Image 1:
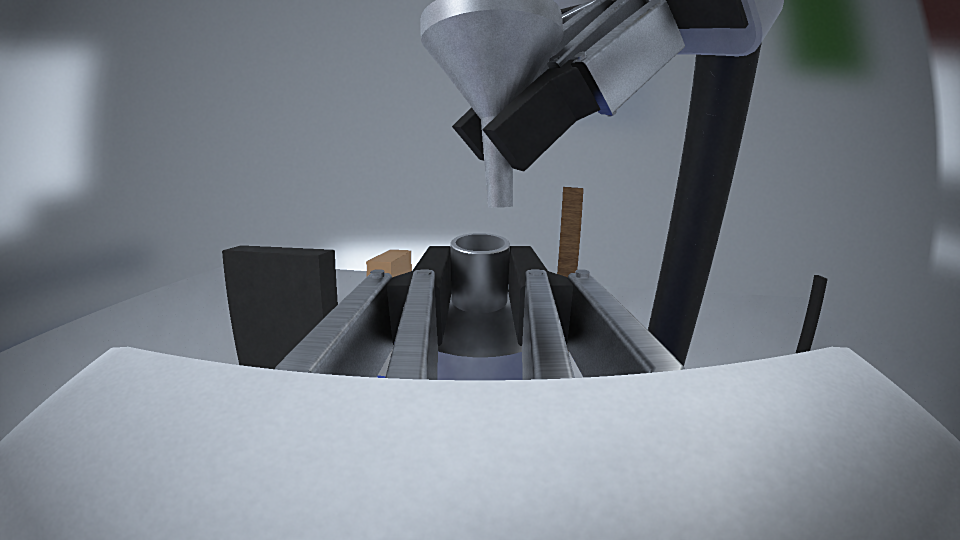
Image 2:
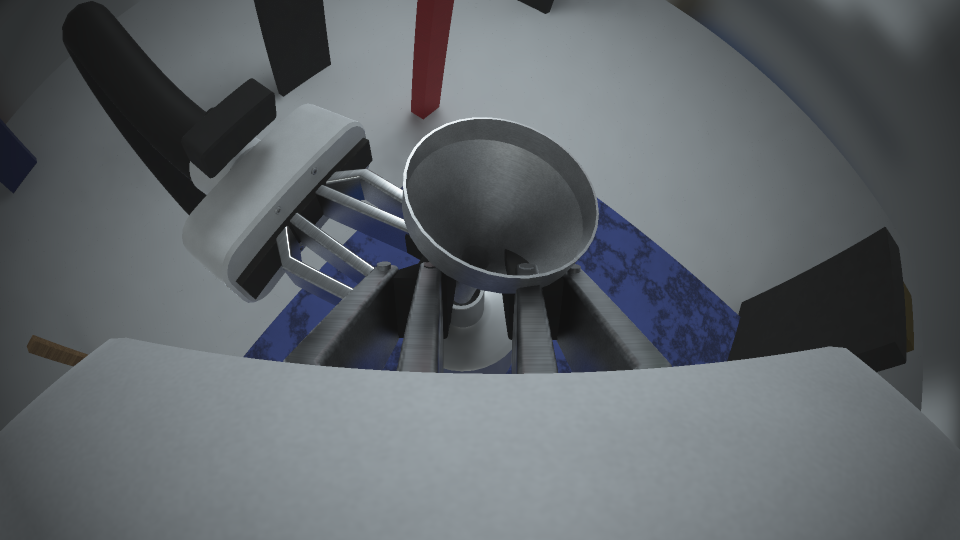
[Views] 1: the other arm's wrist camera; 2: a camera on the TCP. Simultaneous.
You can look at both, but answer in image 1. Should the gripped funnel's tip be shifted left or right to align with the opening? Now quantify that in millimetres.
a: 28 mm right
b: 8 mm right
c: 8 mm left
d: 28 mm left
c
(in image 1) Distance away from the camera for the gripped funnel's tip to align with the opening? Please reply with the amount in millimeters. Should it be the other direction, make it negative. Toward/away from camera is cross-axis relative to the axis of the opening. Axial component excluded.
-5
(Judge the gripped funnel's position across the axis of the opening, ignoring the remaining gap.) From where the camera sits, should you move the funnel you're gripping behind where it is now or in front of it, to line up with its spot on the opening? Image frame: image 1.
In front
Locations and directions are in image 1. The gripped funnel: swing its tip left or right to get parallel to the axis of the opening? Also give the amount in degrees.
4 degrees left
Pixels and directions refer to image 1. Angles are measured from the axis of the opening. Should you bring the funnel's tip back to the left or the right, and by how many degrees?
The left, 4°
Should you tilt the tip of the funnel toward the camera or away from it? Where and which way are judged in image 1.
away
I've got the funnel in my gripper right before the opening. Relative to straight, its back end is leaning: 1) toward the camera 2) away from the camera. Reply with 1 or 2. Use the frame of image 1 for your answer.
2
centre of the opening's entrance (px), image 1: [480, 242]
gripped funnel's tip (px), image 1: [500, 206]
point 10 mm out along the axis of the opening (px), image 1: [480, 218]
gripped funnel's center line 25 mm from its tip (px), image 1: [498, 146]
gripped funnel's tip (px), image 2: [461, 293]
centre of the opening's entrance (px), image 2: [461, 287]
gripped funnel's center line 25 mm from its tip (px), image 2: [470, 270]
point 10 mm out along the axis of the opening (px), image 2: [460, 279]
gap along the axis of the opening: 14 mm
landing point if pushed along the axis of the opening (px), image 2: [462, 304]
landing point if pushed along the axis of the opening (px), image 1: [499, 238]
